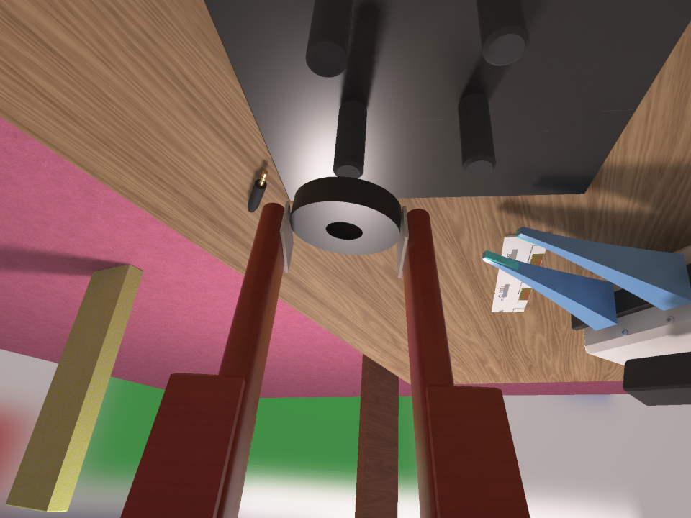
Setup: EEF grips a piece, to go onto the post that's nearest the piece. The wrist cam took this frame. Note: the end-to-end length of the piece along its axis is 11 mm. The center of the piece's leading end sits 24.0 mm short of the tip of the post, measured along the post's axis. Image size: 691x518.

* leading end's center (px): (347, 208)
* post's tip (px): (348, 173)
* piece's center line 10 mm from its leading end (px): (344, 229)
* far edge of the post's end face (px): (347, 180)
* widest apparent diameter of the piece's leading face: 108 px
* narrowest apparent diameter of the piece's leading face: 56 px
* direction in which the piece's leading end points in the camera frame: [0.13, -0.91, 0.40]
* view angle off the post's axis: 51 degrees
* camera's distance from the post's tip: 19.6 cm
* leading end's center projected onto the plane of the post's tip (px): (351, 162)
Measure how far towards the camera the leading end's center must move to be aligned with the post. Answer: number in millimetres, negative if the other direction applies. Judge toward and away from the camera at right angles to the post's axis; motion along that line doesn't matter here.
-7
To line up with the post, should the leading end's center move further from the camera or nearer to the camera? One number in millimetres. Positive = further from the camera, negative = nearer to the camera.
7
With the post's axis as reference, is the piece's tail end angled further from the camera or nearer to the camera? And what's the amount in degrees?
further, 3 degrees
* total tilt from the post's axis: 5 degrees
